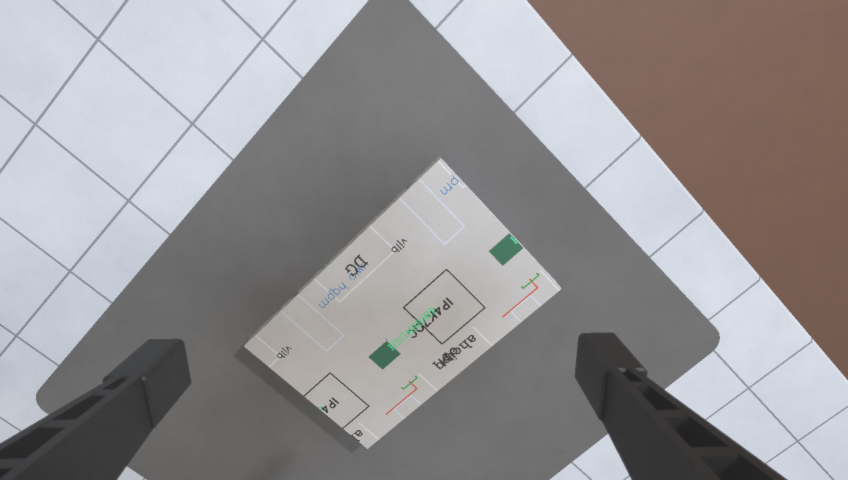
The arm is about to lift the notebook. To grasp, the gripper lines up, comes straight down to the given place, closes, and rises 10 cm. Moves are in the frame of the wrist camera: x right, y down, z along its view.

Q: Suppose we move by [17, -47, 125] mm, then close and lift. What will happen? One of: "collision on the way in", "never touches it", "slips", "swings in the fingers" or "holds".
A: slips

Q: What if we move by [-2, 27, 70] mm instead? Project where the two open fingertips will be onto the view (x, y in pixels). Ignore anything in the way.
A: [271, 383] and [515, 379]

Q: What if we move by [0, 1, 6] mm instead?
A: [200, 358] and [568, 352]

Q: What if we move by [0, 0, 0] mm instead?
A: [187, 361] and [574, 356]

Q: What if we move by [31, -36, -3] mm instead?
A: [302, 225] and [700, 220]

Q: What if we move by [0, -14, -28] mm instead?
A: [114, 330] and [622, 323]
